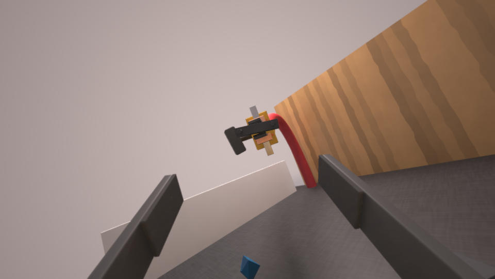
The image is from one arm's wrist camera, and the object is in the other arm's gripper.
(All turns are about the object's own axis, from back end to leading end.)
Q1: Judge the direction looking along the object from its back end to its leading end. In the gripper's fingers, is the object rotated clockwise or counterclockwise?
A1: Counterclockwise

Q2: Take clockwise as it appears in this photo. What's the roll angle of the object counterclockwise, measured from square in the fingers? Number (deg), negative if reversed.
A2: -9

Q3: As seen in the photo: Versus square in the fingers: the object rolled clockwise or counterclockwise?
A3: Clockwise

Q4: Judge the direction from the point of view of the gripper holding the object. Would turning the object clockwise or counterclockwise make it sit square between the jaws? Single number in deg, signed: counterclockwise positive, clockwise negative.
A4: -9

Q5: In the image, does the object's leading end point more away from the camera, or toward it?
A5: Toward
